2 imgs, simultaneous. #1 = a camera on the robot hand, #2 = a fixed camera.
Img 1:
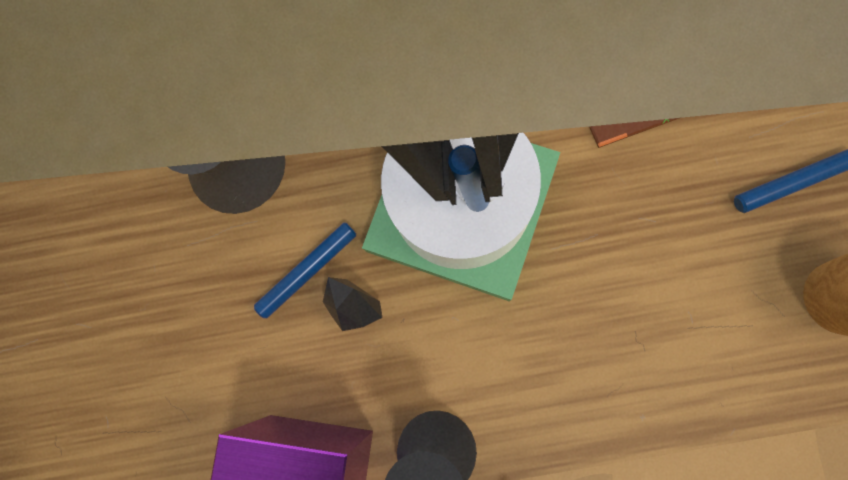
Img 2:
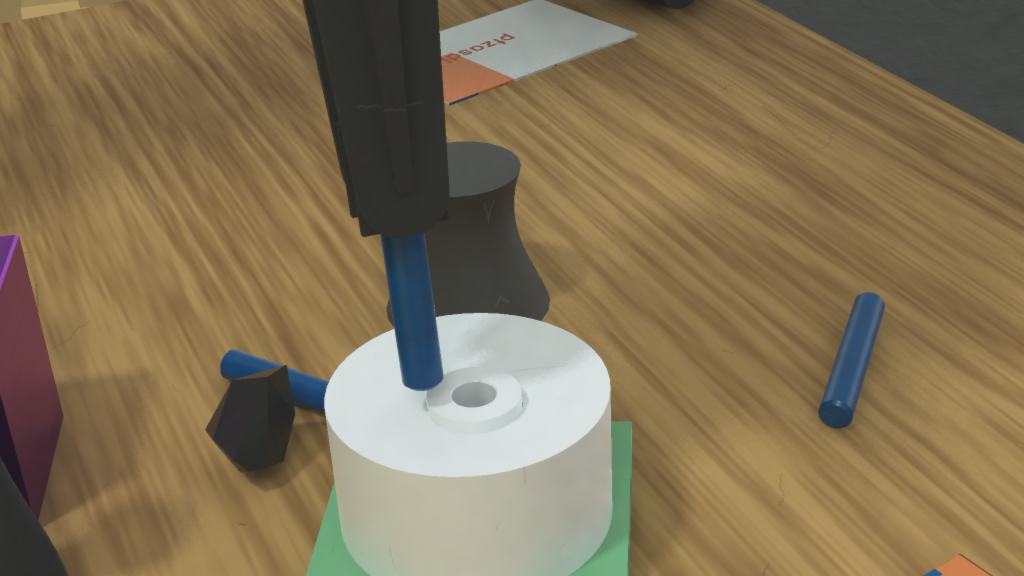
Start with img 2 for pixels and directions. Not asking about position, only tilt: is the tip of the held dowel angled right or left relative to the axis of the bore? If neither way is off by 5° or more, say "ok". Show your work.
Tip at (423, 382)
20 mm back along its center line: (409, 282)
If it were straight, that would be at (414, 286)
The difference has a component of 5.1 px left
At about 5.82 px/mm, that's 5.1 / 5.82 = 0.9 mm
Its tail end leans asin(0.9 / 20) = 3° that way, so its tip points right
Answer: ok
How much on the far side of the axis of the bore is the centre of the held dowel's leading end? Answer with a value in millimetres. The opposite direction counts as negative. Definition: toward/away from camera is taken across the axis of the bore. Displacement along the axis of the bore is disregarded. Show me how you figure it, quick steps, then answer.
Img 2: tip at (423, 382), bore at (473, 393)
Img 1: tip at (477, 200), bore at (478, 177)
Let g be the gap along the axis, d the offset away from img 2's camera, and s the offset to the right in img 2
s ≈ -8.8 mm
In img 2 it looks 2.6 mm out along the axis: 0.82 g + 0.57 d + 0.01 s = 2.6
In img 1 it looks 0.2 mm across the axis (right is positive): -1.0 d + 0.1 s = 0.2
Solving: g = 4.0 mm, d = -1.1 mm
Answer: -1.1
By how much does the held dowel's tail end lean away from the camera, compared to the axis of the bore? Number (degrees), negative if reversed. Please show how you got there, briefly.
Tip at (423, 382)
20 mm back along its center line: (409, 282)
If it were straight, that would be at (414, 286)
The difference has a component of 4.5 px farther from the camera
At about 2.93 px/mm, that's 4.5 / 2.93 = 1.5 mm
Its tail end leans asin(1.5 / 20) = 4° that way, so its tip points closer to the camera
Answer: 4
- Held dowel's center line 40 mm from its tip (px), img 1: (466, 168)
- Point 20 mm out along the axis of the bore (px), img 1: (479, 158)
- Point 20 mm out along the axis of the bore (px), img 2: (466, 298)
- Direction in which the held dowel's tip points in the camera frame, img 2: [0.10, 0.89, 0.44]
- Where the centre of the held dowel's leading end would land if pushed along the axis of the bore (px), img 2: (425, 401)
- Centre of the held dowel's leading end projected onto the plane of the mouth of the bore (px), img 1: (477, 203)
